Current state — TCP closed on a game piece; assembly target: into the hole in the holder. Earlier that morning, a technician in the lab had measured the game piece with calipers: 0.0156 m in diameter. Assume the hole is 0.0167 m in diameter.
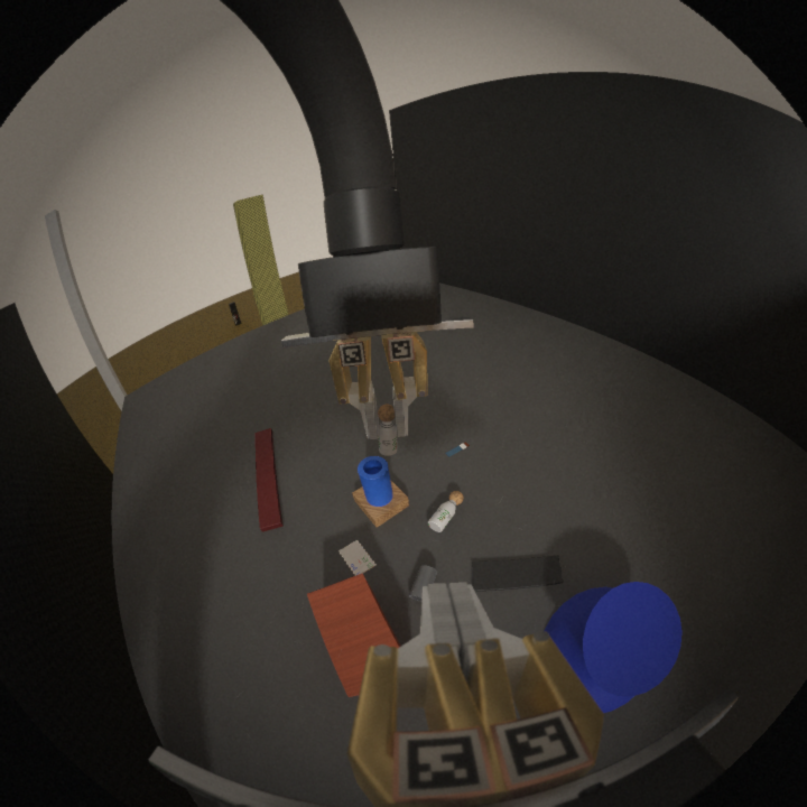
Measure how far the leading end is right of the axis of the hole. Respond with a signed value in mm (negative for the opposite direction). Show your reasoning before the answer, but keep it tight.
Leading end at (388, 449), hole at (372, 467)
Gap along the axis ≈ 11.3 mm
Pushed straight in, it lands at (389, 458)
Its miss has a component of 18.2 px right
Scale that way ≈ 1.15 px/mm
Offset = 18.2 / 1.15 = 15.8 mm
Answer: 15.8

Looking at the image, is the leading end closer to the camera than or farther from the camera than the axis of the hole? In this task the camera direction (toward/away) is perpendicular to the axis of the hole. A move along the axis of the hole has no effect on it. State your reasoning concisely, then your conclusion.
Leading end at (388, 449), hole at (372, 467)
Gap along the axis ≈ 11.3 mm
Pushed straight in, it lands at (389, 458)
Its miss has a component of 5.1 px farther from the camera
Scale that way ≈ 0.86 px/mm
Offset = 5.1 / 0.86 = 5.9 mm
Answer: farther

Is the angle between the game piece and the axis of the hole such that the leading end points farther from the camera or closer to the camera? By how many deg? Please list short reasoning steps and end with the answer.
If it were straight, the game piece would be seen about 43° from end-on
It's seen about 47° from end-on
Its tail end leans 47 - 43 = 4° farther from the camera, so its leading end points closer to the camera
Answer: 4 deg closer
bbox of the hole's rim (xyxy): [363, 459, 382, 474]
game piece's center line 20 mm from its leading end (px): (387, 431)
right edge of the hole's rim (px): (382, 465)
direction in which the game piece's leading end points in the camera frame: [-0.01, 0.83, 0.56]
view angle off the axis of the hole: 41 deg
